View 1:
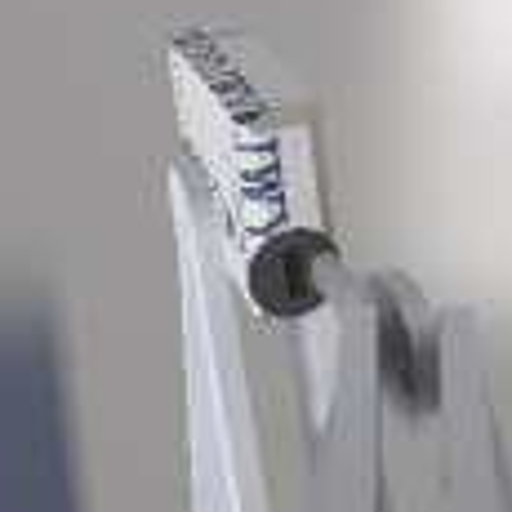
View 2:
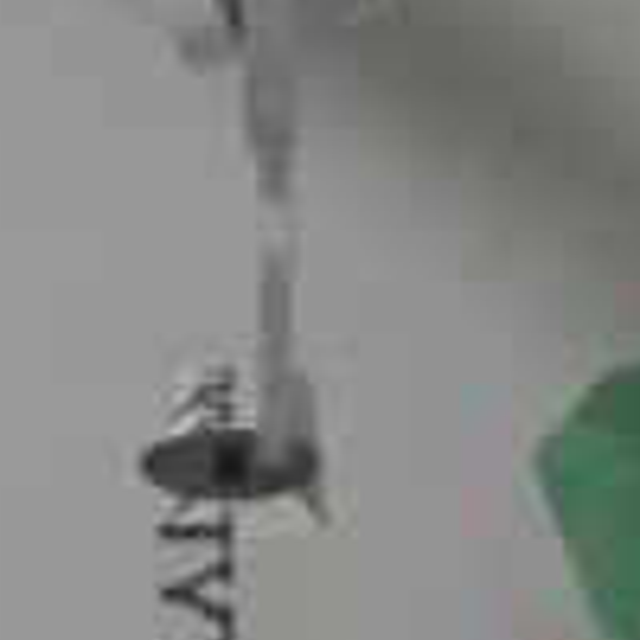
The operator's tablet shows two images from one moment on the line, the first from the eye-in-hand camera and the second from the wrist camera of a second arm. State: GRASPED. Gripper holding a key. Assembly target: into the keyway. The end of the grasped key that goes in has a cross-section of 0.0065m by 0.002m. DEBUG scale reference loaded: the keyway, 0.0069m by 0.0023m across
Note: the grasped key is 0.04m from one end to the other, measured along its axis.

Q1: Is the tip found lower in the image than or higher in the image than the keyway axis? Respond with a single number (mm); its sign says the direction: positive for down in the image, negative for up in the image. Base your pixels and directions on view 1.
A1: -0.1
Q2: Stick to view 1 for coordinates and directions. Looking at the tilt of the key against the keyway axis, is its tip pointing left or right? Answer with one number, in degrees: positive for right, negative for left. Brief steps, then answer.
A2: Tip at (318, 269)
30 mm back along its center line: (398, 354)
If it were straight, that would be at (402, 377)
The difference has a component of 3.6 px left
At about 8.73 px/mm, that's 3.6 / 8.73 = 0.4 mm
Its tail end leans asin(0.4 / 30) = 1° that way, so its tip points right
Final answer: 1
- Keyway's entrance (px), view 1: (294, 273)
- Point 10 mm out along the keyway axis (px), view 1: (318, 306)
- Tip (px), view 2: (275, 461)
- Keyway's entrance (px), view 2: (230, 463)
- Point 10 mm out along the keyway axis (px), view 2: (229, 326)
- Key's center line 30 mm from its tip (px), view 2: (274, 22)
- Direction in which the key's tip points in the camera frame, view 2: [0.01, 0.99, 0.16]
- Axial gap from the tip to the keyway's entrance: 0.3 mm
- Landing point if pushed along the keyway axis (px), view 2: (275, 465)
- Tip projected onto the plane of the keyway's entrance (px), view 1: (318, 269)
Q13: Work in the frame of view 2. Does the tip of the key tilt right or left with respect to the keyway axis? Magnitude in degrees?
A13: 0°
